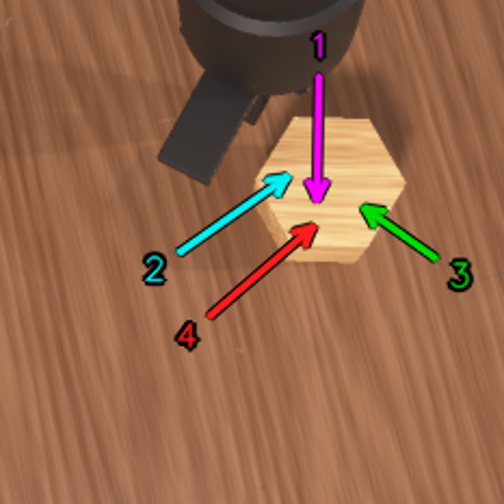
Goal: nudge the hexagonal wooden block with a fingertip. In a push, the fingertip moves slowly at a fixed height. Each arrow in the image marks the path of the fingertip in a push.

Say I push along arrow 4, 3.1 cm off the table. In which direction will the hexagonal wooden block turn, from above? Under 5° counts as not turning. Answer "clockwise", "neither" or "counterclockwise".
counterclockwise
